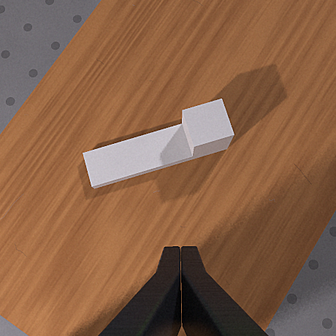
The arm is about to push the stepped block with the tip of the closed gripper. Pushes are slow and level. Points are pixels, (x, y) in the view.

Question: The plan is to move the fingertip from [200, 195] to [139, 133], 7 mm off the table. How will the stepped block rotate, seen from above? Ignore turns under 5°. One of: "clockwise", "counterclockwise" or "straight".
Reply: clockwise
